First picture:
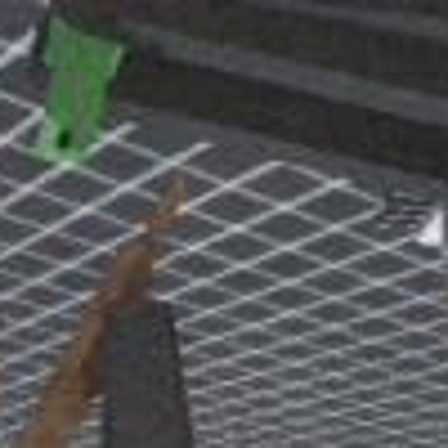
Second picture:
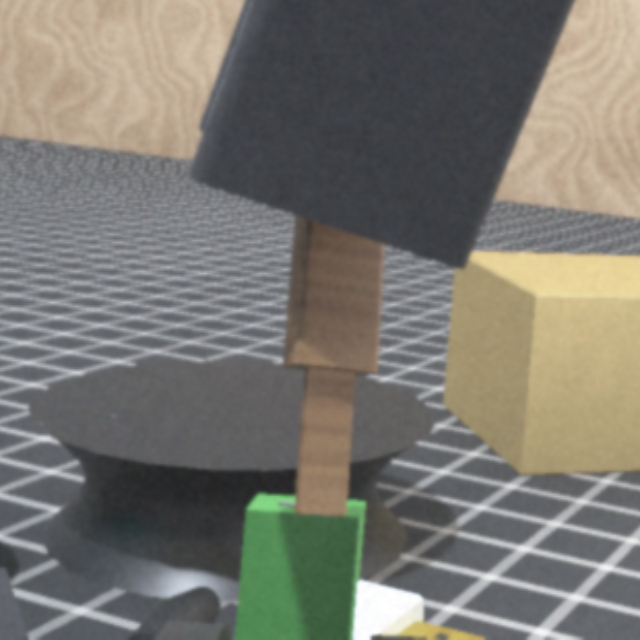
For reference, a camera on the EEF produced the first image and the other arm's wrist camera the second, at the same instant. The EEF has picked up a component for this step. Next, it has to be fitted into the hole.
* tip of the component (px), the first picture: x=181, y=182
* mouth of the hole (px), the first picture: x=63, y=140
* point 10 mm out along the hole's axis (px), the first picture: x=46, y=215
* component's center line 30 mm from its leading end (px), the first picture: x=66, y=399
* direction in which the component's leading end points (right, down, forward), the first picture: [0.46, -0.84, 0.28]
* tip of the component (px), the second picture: x=320, y=514
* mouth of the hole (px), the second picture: x=307, y=505
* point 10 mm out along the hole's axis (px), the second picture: x=318, y=387
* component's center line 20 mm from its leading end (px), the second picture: x=338, y=253
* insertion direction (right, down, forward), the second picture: [-0.08, 1.00, -0.06]
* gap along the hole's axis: 2.6 mm
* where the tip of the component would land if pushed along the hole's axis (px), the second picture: x=317, y=549
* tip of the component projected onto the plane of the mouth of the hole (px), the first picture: x=185, y=162

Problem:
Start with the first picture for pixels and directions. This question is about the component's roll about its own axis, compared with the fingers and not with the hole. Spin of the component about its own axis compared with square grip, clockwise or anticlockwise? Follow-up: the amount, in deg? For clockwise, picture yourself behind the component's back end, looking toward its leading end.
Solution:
Can't tell exactly from this view: somewhere between 2° anticlockwise and 34° anticlockwise. A closer look or another angle would help.

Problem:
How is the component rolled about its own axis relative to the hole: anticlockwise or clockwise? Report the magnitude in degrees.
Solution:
Unclear from this view: somewhere between 3° anticlockwise and 35° anticlockwise. I'd look again from closer, or from another side.

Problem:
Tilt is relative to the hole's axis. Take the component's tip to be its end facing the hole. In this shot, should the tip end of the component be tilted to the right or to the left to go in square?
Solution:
It should be tilted to the left.

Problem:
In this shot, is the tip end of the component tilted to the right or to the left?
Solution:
It's tilted to the right.

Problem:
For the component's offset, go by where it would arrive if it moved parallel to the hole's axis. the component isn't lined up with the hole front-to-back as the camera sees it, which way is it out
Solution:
forward, toward the camera

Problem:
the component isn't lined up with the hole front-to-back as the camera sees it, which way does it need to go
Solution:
back, away from the camera

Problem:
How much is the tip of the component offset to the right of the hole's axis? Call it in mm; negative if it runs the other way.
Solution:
+14.7

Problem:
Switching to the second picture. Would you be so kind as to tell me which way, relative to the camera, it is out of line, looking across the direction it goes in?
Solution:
Toward the camera

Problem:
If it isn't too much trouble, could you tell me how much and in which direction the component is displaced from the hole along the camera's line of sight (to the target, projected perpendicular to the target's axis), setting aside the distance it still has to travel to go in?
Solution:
14.7 mm toward the camera
